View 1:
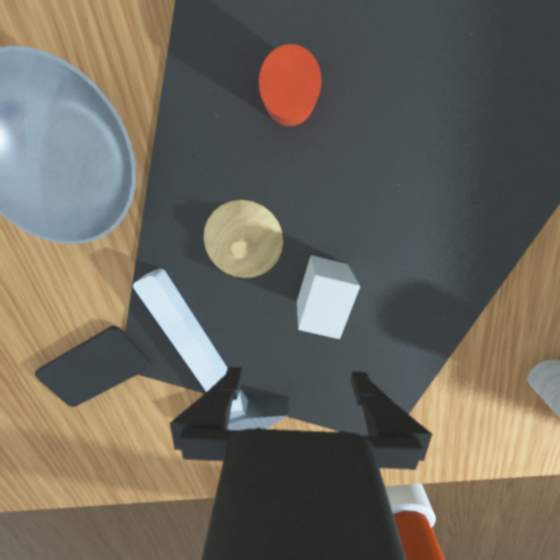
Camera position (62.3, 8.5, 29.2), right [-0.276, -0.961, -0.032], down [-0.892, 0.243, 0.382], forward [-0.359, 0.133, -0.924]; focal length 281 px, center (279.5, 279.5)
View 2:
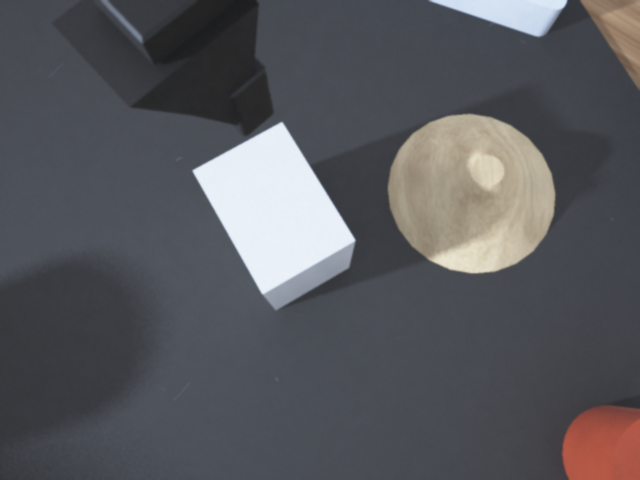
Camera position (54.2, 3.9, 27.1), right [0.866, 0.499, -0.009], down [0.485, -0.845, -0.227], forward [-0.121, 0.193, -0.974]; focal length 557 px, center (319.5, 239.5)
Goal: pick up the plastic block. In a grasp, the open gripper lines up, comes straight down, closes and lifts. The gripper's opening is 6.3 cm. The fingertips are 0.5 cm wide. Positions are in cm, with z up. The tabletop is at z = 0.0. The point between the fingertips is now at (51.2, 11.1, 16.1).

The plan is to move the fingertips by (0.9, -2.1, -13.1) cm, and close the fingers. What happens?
A finger hits the plastic block on the way in.

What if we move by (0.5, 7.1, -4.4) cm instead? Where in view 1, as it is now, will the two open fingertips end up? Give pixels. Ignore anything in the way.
(161, 346) and (244, 349)

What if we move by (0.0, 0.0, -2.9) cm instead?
(249, 342) and (342, 345)
